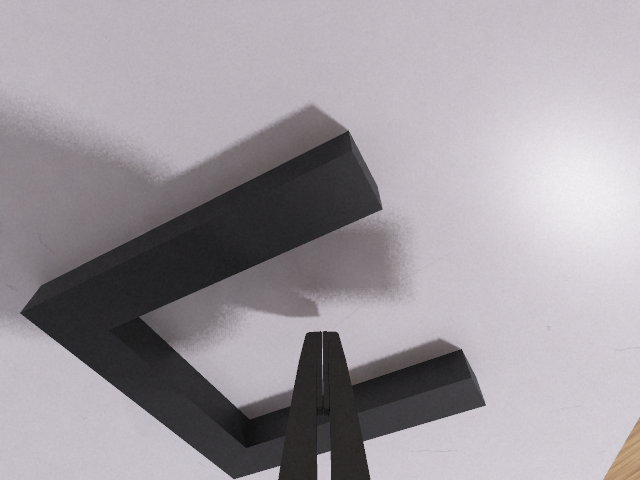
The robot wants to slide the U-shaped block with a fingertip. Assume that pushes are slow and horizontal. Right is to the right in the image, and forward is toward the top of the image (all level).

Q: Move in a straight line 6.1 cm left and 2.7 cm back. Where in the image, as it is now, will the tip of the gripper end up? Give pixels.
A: [127, 396]

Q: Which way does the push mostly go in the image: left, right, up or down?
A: left

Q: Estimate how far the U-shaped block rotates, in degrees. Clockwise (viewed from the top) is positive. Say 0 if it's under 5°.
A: 0

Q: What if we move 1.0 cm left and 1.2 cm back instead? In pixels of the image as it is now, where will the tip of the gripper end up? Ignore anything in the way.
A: [287, 364]

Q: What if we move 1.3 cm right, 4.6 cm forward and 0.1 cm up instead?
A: [382, 193]

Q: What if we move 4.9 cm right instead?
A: [497, 334]
